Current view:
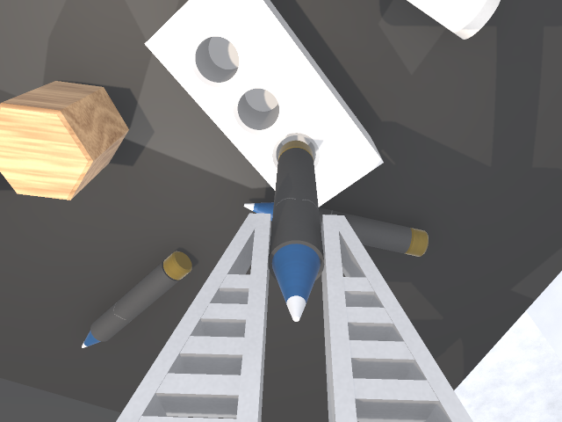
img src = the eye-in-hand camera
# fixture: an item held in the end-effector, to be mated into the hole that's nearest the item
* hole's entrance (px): [295, 155]
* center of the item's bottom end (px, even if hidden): [295, 156]
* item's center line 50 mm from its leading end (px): [295, 222]
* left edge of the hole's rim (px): [275, 156]
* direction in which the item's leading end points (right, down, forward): [0.03, -0.46, 0.89]
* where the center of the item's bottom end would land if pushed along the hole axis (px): [295, 153]
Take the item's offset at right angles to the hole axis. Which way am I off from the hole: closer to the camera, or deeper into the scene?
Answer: Closer to the camera.
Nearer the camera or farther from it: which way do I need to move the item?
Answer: Farther from it.
